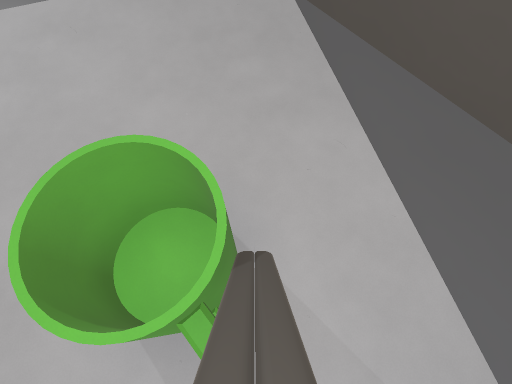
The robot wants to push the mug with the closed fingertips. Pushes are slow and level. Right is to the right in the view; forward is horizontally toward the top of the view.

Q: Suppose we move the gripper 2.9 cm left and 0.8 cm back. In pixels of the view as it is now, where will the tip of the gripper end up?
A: (178, 277)

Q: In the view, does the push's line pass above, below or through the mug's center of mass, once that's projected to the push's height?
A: Below it

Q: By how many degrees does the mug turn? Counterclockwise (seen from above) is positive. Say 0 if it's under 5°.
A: -17

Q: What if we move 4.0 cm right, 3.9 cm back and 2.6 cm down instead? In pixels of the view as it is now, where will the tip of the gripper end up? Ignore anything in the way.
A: (346, 358)

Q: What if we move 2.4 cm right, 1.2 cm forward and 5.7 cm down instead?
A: (295, 252)

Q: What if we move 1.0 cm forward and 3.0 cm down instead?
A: (254, 246)

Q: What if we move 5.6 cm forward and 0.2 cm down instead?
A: (254, 136)
